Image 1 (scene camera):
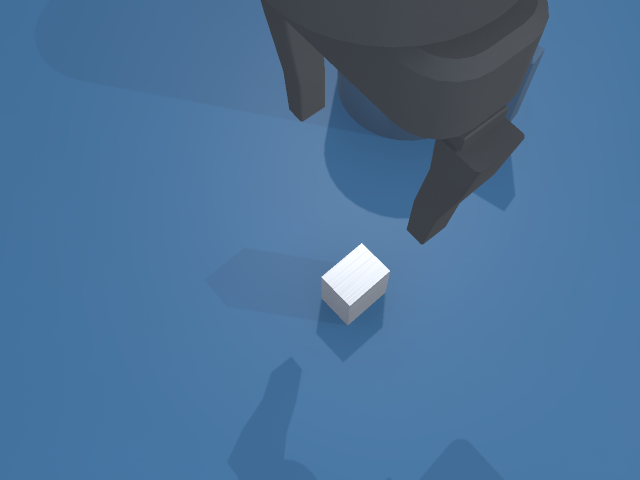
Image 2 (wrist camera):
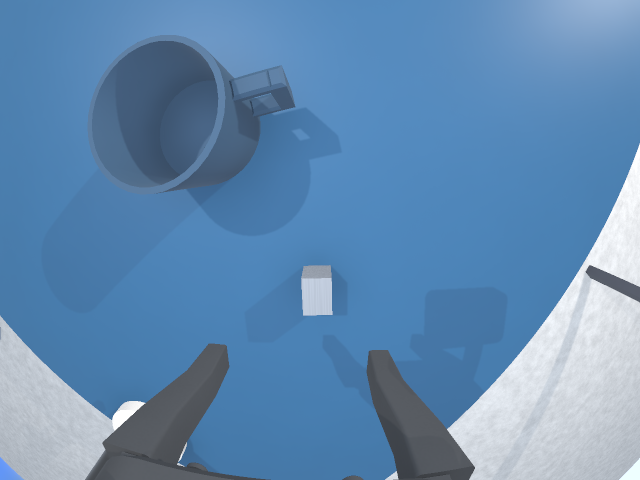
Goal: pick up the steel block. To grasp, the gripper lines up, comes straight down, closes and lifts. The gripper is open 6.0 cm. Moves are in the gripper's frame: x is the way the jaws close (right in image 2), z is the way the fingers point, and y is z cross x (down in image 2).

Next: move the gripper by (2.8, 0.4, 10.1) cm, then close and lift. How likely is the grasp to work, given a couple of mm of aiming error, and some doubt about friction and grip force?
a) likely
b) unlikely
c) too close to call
c

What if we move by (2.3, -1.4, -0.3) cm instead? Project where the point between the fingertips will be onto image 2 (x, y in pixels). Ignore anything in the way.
(353, 338)

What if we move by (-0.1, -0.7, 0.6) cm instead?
(294, 340)

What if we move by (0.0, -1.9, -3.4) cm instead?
(287, 373)

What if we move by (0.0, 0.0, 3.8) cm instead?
(301, 322)

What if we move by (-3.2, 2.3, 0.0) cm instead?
(228, 395)

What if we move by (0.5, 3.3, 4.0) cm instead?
(311, 370)

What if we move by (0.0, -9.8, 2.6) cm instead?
(302, 125)
